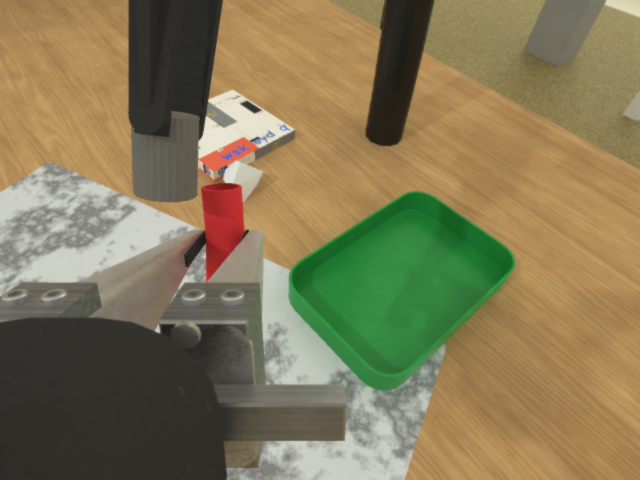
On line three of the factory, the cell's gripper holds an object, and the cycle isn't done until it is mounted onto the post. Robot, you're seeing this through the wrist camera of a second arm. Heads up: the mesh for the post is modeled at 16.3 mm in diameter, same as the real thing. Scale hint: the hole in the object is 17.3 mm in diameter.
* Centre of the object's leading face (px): [166, 193]
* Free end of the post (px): [221, 186]
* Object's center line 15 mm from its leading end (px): [165, 151]
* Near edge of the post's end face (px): [223, 191]
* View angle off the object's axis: 74 degrees
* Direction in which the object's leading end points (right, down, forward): [-0.13, 0.92, 0.36]
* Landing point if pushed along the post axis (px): [166, 199]
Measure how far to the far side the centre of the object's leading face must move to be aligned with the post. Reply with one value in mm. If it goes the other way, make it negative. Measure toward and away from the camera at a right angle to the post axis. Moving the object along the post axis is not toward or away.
16.4
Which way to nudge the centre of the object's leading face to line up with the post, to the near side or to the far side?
Far side
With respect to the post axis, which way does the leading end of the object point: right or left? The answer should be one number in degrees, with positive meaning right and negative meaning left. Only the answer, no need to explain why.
-7
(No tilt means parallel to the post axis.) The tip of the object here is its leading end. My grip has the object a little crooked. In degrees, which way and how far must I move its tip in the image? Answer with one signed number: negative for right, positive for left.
-7°
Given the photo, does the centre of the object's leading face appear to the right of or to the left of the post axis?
Left
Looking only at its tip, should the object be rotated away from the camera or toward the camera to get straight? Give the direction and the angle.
Toward the camera, 4°
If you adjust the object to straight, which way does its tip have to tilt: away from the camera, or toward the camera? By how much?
Toward the camera, 4 degrees
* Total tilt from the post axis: 8 degrees
